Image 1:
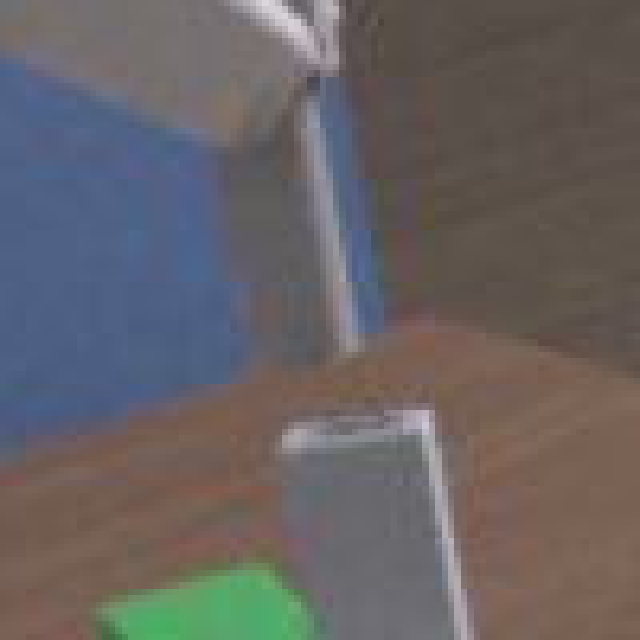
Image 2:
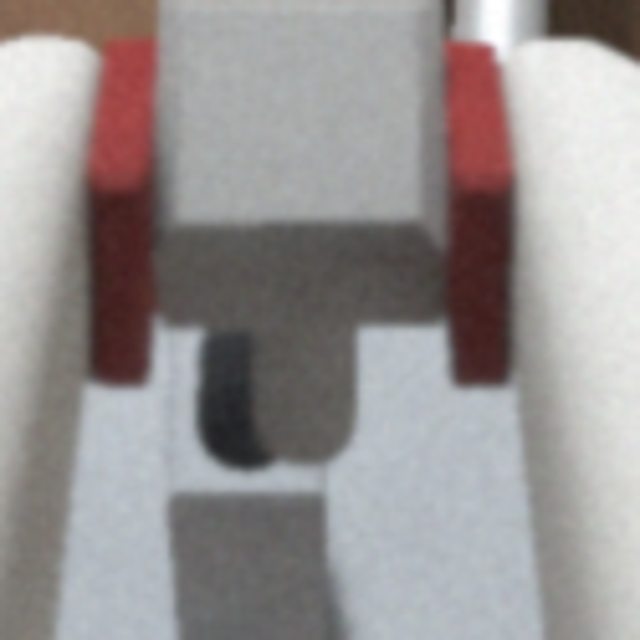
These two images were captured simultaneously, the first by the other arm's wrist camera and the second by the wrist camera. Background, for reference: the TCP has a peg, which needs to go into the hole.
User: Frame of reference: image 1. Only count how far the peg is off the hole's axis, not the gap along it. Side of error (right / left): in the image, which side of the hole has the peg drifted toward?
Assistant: Left
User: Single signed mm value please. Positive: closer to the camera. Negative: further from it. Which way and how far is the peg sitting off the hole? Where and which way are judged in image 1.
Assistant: 2
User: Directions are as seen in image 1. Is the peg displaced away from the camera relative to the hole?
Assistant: No
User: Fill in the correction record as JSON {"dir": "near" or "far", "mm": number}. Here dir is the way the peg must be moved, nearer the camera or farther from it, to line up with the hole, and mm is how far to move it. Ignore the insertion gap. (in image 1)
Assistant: {"dir": "far", "mm": 2}
